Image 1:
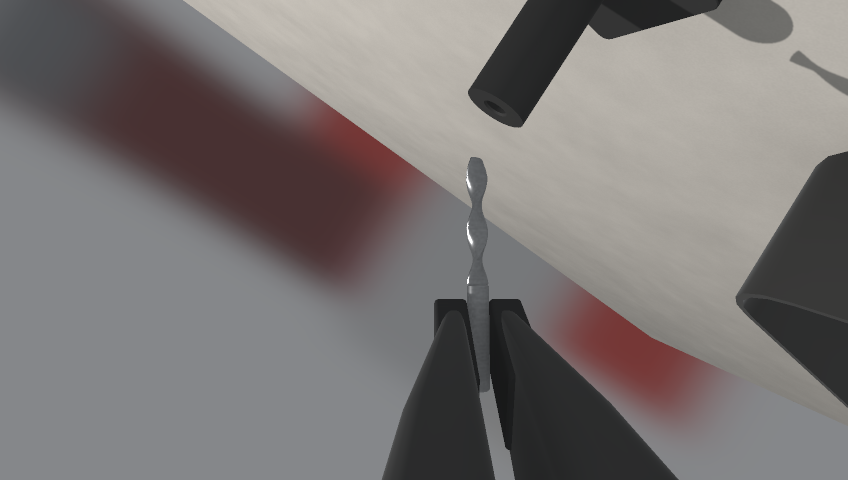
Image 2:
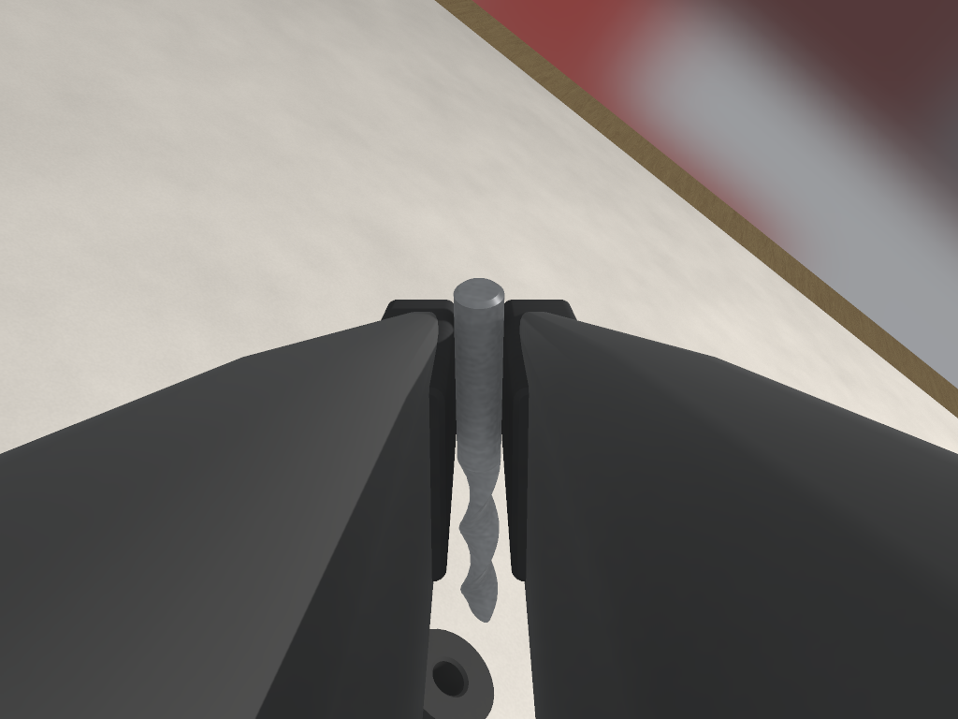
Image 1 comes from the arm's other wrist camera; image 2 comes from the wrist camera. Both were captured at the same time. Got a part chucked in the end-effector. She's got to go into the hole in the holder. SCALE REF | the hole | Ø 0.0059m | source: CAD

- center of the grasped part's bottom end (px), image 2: (478, 608)
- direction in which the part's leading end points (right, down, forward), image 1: [0.00, -0.99, 0.11]
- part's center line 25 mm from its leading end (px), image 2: (478, 500)
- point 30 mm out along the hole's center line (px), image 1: (432, 204)
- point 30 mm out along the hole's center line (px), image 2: (560, 572)
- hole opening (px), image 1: (495, 108)
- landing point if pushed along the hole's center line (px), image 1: (503, 118)
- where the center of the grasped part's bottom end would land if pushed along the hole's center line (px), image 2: (434, 651)
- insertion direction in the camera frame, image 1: [0.54, -0.84, 0.04]
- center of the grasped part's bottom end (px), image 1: (476, 159)
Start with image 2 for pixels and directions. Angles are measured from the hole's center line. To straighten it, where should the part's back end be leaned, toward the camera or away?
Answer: It should be leaned away from the camera.
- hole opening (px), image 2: (450, 676)
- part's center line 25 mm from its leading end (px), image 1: (477, 252)
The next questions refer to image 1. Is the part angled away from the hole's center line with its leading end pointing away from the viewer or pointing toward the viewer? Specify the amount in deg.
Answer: 5.4° away
